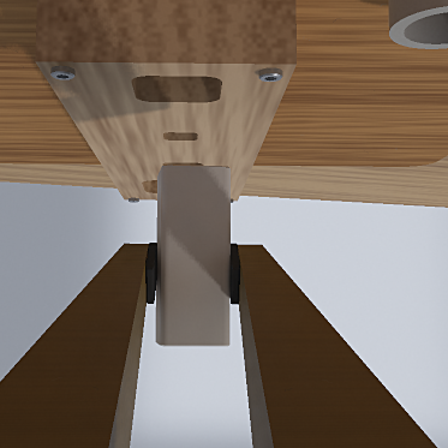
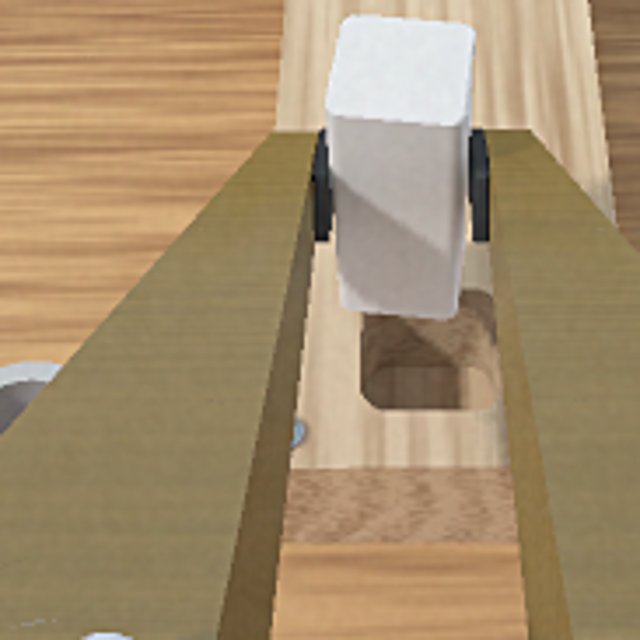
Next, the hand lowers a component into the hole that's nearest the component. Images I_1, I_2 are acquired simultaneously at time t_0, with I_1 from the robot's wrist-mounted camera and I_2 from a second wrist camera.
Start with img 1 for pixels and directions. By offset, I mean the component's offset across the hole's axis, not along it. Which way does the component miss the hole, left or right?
right
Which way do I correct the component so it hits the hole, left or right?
left
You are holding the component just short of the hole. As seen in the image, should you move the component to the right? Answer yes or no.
No
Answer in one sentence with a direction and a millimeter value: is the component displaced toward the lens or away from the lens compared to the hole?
It is displaced 1.1 mm away from the lens.
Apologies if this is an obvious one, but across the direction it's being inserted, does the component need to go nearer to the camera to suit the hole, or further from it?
nearer
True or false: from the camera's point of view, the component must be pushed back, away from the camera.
False
